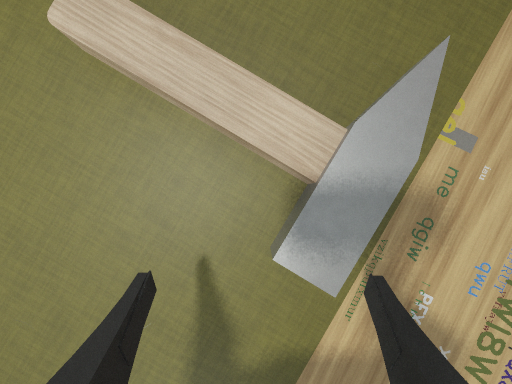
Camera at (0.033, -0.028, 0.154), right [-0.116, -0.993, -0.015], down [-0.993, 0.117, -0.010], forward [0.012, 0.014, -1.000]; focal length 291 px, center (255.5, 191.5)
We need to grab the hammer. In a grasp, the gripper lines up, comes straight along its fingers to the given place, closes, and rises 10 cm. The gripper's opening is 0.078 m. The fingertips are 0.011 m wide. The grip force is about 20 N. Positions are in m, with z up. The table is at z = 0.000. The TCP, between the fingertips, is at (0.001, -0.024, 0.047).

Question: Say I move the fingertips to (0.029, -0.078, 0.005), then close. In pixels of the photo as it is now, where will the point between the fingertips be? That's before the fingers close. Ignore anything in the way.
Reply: (358, 190)

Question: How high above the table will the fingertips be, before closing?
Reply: 0.005 m

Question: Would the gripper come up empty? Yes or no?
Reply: Yes

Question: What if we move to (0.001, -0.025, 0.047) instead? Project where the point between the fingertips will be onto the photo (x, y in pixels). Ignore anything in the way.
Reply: (261, 281)

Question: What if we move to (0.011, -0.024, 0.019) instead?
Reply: (257, 242)

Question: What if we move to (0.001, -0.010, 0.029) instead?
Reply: (227, 273)

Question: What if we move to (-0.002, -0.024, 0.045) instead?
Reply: (260, 289)

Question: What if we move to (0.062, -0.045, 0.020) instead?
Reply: (290, 128)

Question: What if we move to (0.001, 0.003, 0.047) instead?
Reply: (186, 290)

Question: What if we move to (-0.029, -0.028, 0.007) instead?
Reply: (273, 317)
